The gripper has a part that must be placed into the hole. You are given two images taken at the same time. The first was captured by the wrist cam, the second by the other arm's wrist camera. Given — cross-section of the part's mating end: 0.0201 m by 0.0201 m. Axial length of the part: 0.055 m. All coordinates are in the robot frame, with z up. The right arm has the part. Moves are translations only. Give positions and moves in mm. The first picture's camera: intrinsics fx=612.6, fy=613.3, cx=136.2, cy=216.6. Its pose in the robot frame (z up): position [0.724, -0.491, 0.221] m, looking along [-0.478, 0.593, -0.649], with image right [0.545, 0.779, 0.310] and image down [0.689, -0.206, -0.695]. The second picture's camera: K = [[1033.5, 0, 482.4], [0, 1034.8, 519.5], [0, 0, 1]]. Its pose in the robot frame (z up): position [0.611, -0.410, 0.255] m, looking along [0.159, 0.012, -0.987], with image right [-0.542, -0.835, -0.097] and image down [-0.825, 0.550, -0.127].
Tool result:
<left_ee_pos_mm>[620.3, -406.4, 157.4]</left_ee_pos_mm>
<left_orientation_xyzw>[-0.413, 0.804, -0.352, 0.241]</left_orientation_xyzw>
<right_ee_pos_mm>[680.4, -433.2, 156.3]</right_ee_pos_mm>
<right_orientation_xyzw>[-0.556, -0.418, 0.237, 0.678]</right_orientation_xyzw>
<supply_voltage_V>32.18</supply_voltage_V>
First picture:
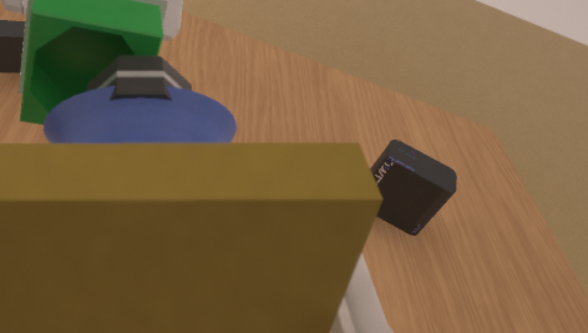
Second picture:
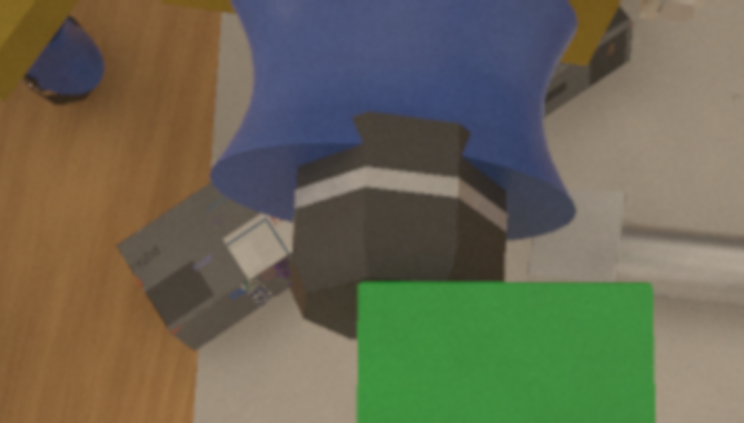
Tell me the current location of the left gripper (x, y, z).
[620.3, -406.4, 157.4]
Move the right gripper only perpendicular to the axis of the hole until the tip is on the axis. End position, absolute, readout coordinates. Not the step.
[674.7, -442.0, 155.3]
